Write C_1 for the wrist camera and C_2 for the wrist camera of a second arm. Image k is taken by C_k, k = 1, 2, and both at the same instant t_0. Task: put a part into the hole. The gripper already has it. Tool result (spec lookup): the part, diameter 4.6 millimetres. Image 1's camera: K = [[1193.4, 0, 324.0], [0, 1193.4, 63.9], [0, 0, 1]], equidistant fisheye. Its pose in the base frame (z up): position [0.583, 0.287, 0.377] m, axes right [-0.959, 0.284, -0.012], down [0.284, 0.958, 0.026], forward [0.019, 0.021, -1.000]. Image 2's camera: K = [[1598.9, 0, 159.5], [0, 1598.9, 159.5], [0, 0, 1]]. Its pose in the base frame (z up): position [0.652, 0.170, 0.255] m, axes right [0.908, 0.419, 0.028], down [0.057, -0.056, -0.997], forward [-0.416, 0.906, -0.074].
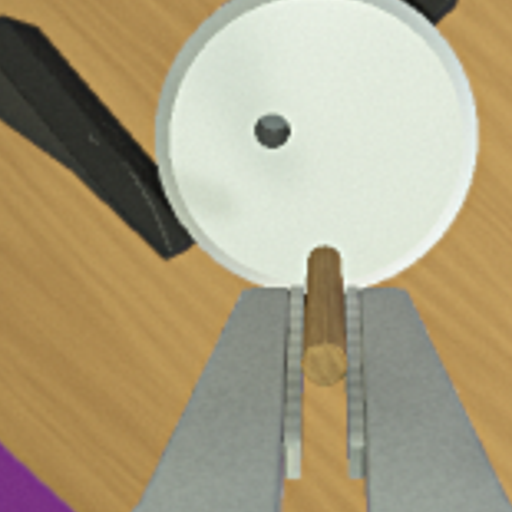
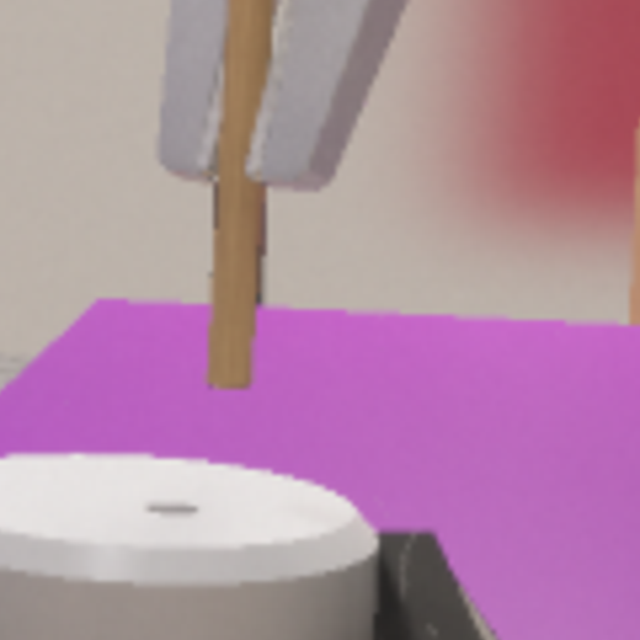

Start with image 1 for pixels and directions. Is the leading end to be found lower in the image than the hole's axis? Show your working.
Leading end at (324,261), hole at (272,131)
Gap along the axis ≈ 9.0 mm
Pushed straight in, it lands at (323,244)
Its miss has a component of 113.2 px down in the image
Scale that way ≈ 7.03 px/mm
Offset = 113.2 / 7.03 = 16.1 mm
Answer: Yes
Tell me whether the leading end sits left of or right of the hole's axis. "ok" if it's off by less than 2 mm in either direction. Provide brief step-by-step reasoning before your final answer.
Leading end at (324,261), hole at (272,131)
Gap along the axis ≈ 9.0 mm
Pushed straight in, it lands at (323,244)
Its miss has a component of 50.3 px right
Scale that way ≈ 7.21 px/mm
Offset = 50.3 / 7.21 = 7.0 mm
Answer: Right
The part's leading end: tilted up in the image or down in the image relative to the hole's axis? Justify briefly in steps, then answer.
Leading end at (324,261)
30 mm back along its center line: (324,328)
If it were straight, that would be at (330,335)
The difference has a component of 7.0 px up in the image
At about 8.66 px/mm, that's 7.0 / 8.66 = 0.8 mm
Its tail end leans asin(0.8 / 30) = 2° that way, so its leading end points down in the image
Answer: Down
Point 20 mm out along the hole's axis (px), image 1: (268,157)
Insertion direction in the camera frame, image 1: [-0.02, -0.11, 0.99]
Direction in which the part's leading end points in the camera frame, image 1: [0.00, -0.08, 1.00]
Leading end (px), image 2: (228,386)
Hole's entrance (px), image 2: (171,508)
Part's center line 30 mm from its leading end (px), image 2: (245,85)
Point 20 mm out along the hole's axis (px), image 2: (184,284)
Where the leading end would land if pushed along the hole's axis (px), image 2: (223,476)
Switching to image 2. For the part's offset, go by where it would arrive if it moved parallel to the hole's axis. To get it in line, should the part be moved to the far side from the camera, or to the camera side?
To the camera side, 16.9 mm.
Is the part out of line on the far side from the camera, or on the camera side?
On the far side from the camera, 16.9 mm.
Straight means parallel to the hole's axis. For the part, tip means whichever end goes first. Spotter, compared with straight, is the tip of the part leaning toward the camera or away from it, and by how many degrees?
Away from the camera, 2°
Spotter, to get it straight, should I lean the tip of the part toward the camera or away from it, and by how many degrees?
Toward the camera, 2°
